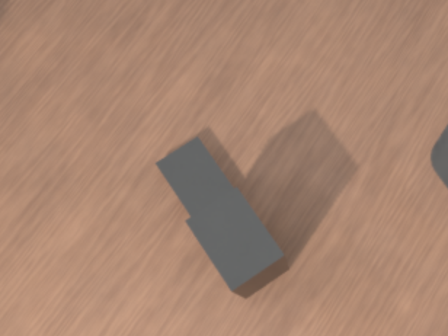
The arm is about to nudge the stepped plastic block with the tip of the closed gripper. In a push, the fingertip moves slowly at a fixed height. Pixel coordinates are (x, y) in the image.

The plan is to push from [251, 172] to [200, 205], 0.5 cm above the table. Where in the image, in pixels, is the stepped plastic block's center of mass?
[234, 236]

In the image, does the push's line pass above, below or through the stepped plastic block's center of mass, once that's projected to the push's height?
Above it

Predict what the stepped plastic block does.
It slides, and turns counterclockwise by about 30° (seen from above).
